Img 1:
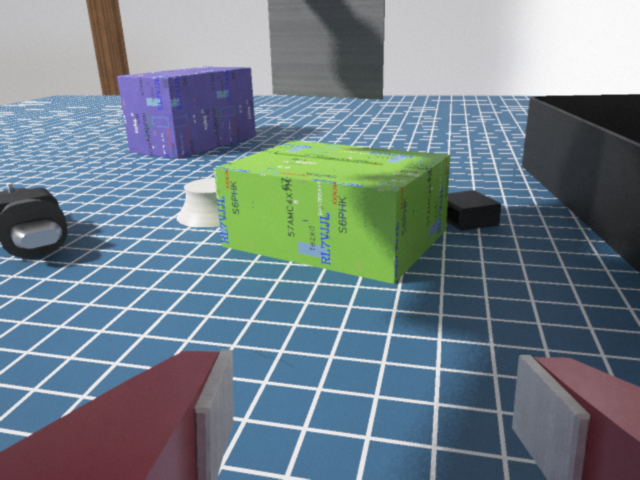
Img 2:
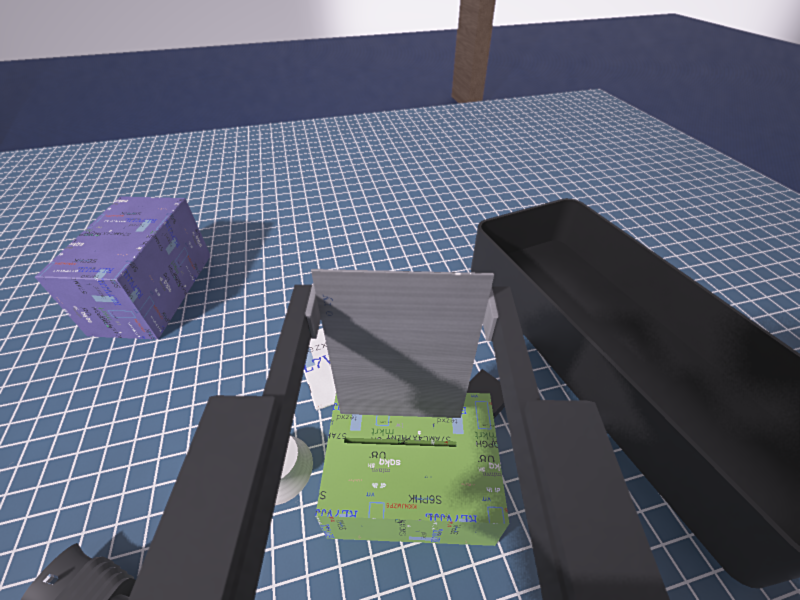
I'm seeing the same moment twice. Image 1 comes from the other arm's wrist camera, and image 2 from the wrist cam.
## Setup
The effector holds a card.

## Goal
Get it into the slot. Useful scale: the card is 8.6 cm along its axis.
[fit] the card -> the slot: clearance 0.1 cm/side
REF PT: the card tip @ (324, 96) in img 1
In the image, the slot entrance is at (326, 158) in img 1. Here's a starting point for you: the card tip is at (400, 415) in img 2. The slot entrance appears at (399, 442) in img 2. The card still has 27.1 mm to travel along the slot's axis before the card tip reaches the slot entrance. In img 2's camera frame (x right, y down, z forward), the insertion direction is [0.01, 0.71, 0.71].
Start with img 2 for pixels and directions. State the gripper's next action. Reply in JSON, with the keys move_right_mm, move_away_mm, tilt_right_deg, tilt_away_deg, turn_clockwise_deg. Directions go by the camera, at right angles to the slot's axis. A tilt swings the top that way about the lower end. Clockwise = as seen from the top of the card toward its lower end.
{"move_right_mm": -0.2, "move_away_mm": 0.0, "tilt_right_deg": 0, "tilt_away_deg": 0, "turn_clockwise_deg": 0}
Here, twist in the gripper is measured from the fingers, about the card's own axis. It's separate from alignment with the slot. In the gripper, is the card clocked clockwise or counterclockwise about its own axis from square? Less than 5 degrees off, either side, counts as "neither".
neither
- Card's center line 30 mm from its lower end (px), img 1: (323, 21)
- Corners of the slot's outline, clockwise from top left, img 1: (273, 153), (276, 152), (384, 163), (381, 165)
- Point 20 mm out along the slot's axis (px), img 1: (324, 113)
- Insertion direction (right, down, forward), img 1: [0.03, 0.93, 0.37]
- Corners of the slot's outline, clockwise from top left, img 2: (344, 437), (456, 441), (456, 447), (343, 443)
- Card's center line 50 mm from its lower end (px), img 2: (401, 346)
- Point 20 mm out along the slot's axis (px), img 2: (399, 422)
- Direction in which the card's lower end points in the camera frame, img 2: [0.00, 0.71, 0.71]
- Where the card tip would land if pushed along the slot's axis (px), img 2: (400, 442)
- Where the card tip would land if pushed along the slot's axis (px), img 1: (326, 158)
